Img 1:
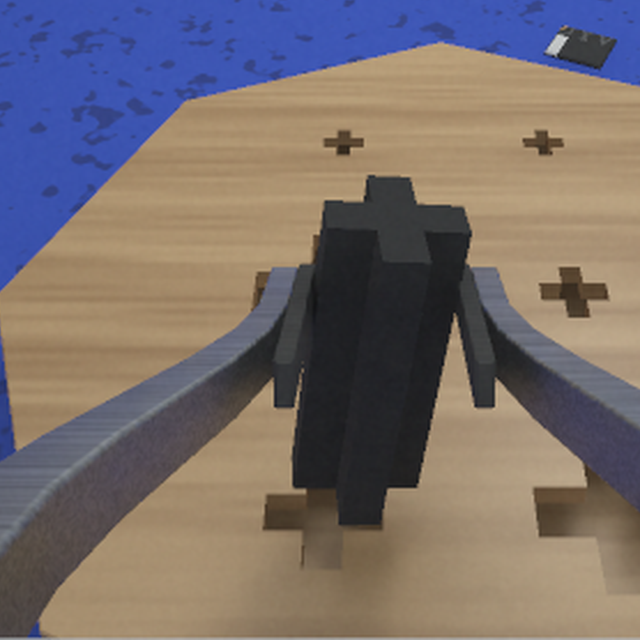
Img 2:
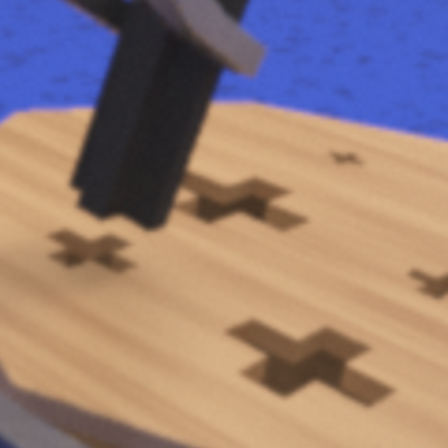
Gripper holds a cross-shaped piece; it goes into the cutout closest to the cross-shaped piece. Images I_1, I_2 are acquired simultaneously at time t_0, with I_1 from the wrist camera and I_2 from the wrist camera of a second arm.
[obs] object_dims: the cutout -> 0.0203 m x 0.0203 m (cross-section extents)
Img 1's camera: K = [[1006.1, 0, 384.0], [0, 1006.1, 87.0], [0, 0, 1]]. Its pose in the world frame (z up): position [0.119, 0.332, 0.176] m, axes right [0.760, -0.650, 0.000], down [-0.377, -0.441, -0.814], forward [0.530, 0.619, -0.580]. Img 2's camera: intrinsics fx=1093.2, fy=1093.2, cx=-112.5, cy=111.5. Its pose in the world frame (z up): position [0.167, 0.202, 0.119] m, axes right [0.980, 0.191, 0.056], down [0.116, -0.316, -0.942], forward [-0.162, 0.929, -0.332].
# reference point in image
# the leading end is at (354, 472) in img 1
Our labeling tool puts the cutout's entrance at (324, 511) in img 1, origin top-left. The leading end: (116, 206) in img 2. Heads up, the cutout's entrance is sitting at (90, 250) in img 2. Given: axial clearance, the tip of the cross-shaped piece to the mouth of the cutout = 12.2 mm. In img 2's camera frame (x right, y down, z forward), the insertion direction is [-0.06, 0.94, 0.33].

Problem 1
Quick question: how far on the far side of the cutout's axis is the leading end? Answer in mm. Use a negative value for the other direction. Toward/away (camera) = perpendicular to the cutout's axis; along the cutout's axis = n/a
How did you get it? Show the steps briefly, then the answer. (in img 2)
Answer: Img 2: leading end at (116, 206), cutout at (90, 250)
Img 1: leading end at (354, 472), cutout at (324, 511)
Let g be the gap along the axis, d the offset away from img 2's camera, and s the offset to the right in img 2
s ≈ 3.9 mm
In img 2 it looks 9.4 mm out along the axis: 0.9 g + 0.43 d = 9.4
In img 1 it looks 5.2 mm across the axis (right is positive): -0.53 d + 0.85 s = 5.2
Solving: g = 12.1 mm, d = -3.6 mm
Final answer: -3.6
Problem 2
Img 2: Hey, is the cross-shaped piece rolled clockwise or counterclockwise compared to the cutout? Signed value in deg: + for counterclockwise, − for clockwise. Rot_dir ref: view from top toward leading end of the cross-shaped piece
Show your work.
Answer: Across its leading end, its midline runs from (76, 183) to (157, 230)
Matched to the cutout, that would run from (80, 183) to (154, 230)
So it's rolled about 6° counterclockwise
Final answer: 6
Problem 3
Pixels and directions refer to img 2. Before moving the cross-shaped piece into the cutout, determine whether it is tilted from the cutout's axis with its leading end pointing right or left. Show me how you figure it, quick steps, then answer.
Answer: Leading end at (116, 206)
30 mm back along its center line: (164, 69)
If it were straight, that would be at (135, 63)
The difference has a component of 29.2 px right
At about 5.35 px/mm, that's 29.2 / 5.35 = 5.5 mm
Its top leans asin(5.5 / 30) = 11° that way, so its leading end points left
Final answer: Left
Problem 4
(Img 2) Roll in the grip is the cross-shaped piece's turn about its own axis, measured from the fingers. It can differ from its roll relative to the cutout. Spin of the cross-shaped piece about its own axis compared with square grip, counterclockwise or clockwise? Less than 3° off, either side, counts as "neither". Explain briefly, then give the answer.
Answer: Across its leading end, its midline runs from (76, 183) to (157, 230)
Square in the fingers, that would run from (80, 183) to (153, 230)
So it's rolled about 7° counterclockwise
Final answer: Counterclockwise
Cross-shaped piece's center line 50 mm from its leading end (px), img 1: (396, 222)
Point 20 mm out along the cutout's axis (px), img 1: (319, 439)
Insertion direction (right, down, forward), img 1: [0.00, 0.81, 0.58]
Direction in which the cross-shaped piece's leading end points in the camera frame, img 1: [-0.13, 0.87, 0.47]
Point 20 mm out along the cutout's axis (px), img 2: (102, 161)
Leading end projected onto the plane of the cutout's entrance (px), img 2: (108, 260)
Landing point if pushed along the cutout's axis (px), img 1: (355, 514)
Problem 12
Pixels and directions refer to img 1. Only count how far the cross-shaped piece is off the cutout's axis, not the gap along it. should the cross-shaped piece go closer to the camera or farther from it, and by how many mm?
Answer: farther from the camera, 1.0 mm
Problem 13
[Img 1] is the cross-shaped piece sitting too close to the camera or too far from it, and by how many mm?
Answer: too close to the camera, 1.0 mm
